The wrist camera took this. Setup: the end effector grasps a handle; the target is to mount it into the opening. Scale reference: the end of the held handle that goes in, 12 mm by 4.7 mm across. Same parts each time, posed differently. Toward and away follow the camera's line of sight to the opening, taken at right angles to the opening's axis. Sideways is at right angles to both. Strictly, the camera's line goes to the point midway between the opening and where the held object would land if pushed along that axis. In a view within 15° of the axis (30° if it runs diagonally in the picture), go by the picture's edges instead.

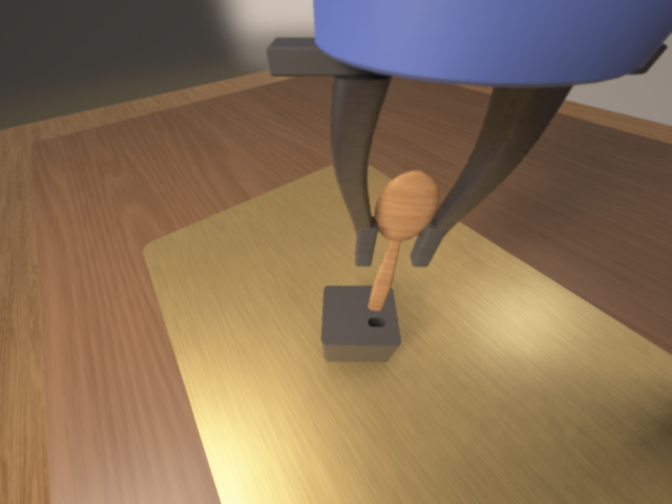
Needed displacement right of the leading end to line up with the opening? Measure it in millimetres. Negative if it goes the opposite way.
5.1
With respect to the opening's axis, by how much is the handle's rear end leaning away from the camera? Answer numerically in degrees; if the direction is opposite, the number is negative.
0
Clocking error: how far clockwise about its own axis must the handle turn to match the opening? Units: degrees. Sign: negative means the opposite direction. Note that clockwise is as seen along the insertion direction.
-5
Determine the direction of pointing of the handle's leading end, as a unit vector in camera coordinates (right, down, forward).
[0.00, 0.62, 0.79]

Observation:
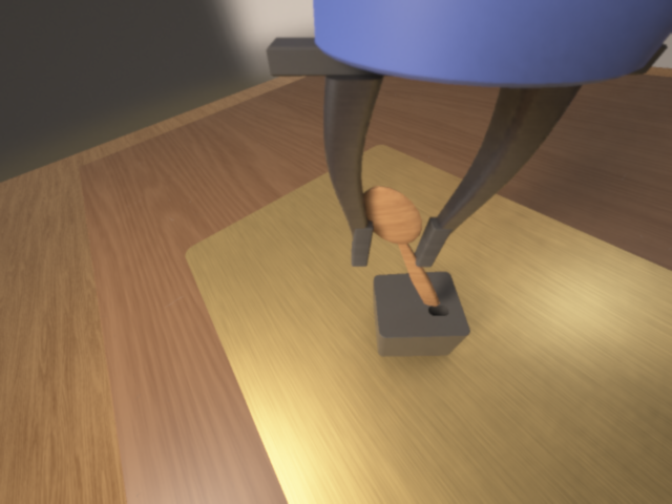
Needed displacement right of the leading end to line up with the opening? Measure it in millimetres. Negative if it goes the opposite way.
6.2
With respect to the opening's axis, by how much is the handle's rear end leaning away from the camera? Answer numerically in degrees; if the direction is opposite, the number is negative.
-14
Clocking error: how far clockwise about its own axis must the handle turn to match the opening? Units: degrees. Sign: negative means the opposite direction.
-20
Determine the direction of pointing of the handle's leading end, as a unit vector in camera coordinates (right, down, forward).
[0.48, 0.54, 0.70]

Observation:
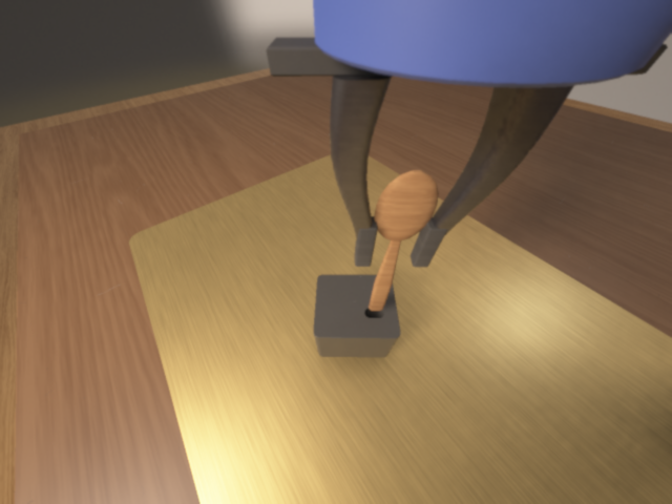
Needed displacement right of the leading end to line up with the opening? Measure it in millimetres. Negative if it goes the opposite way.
0.0
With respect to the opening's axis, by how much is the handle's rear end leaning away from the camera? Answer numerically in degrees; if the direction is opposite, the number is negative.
0
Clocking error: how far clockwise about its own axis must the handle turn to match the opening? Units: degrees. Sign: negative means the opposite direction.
0
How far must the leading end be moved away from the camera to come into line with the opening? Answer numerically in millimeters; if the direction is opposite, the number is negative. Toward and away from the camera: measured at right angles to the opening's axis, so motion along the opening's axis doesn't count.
0.0
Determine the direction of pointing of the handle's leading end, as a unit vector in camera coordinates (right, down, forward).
[0.01, 0.62, 0.78]

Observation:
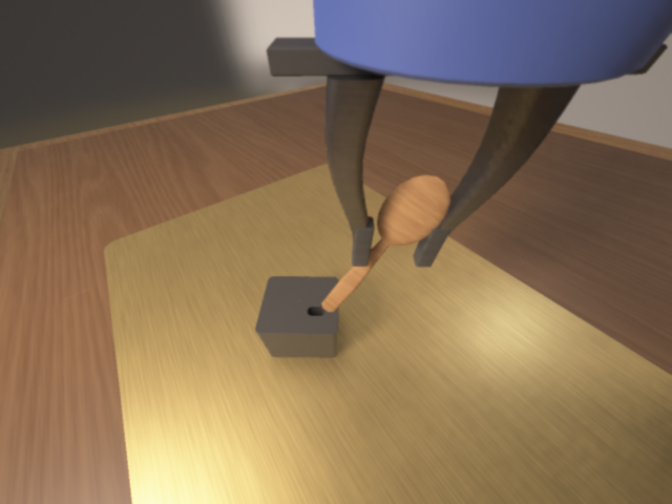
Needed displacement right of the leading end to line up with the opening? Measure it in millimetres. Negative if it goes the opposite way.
-9.1
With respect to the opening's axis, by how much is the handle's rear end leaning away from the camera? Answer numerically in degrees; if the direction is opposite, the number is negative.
-6
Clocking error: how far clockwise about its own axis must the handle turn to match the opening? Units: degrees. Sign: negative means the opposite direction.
-23
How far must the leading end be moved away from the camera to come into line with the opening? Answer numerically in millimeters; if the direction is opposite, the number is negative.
10.7
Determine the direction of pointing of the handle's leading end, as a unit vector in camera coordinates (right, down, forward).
[-0.40, 0.59, 0.70]

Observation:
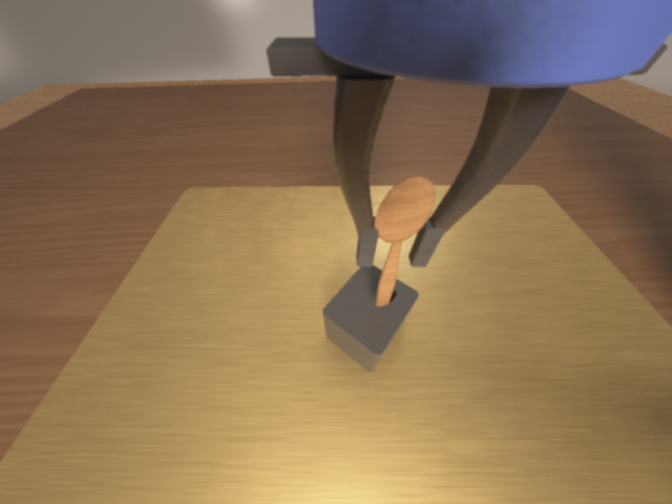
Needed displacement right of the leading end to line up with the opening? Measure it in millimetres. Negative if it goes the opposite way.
4.0
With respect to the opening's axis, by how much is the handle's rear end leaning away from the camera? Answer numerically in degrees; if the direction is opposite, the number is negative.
-5
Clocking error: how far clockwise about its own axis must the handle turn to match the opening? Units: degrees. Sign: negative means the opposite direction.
-40
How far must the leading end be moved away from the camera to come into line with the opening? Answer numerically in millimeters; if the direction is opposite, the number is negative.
16.0
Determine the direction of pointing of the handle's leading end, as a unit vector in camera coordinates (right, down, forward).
[0.07, 0.57, 0.82]

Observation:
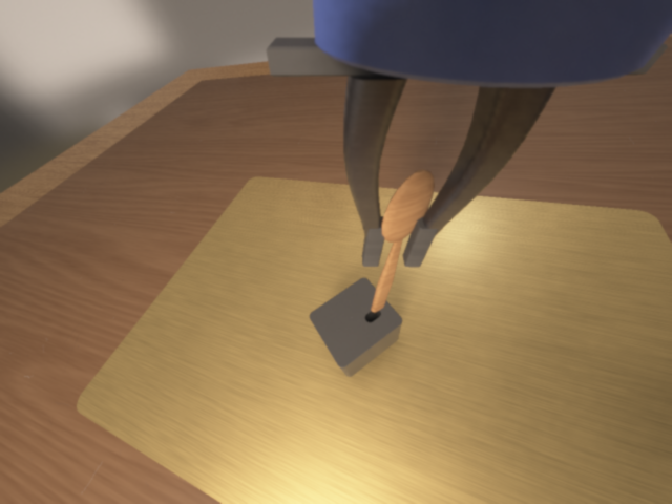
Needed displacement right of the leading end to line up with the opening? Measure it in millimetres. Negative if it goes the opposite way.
-3.7
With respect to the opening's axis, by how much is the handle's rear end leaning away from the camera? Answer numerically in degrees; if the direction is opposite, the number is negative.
4
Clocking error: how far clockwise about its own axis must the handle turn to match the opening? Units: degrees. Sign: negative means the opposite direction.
-5
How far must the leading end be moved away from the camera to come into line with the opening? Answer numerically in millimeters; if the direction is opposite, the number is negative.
4.8
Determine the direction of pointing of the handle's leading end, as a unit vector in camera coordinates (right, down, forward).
[0.01, 0.62, 0.78]

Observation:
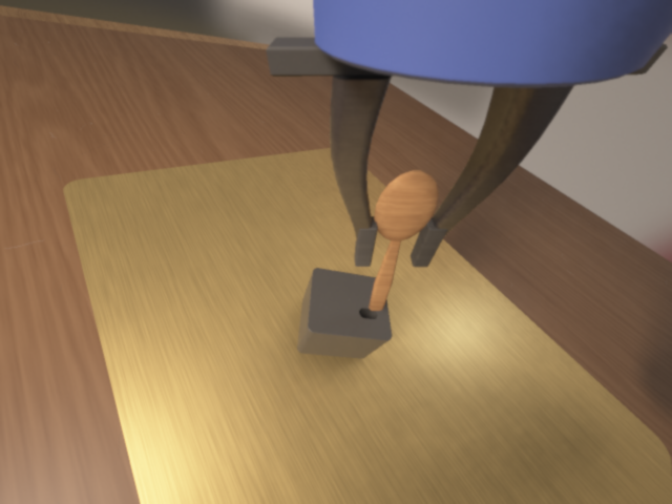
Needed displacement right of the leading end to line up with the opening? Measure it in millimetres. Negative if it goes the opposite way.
-1.8
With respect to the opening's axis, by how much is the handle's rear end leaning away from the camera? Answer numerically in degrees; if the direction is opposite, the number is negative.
-11
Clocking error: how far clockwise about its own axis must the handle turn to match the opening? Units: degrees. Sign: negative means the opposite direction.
0
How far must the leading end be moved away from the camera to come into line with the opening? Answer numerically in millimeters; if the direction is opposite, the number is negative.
-1.8
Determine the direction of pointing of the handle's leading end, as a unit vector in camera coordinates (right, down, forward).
[0.01, 0.62, 0.78]

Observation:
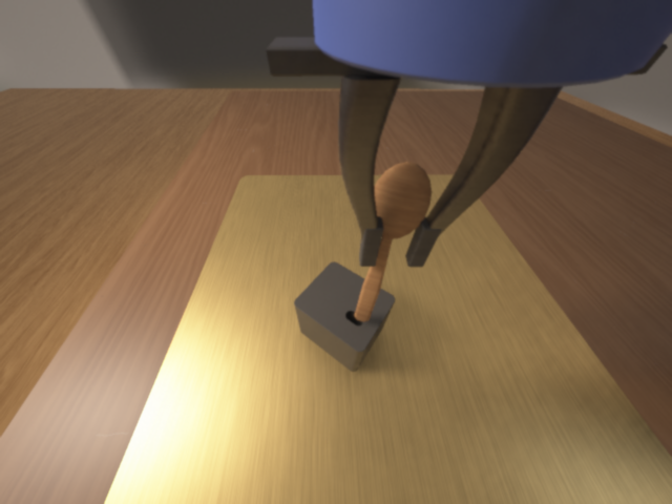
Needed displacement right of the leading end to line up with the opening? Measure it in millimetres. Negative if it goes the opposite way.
-5.4
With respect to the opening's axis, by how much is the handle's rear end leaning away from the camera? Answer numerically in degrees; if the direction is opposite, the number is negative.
6
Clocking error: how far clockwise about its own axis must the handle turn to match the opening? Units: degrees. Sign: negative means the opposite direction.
19
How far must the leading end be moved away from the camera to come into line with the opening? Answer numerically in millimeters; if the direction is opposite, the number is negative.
1.7
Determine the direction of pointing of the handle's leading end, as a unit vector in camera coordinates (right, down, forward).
[-0.09, 0.71, 0.69]
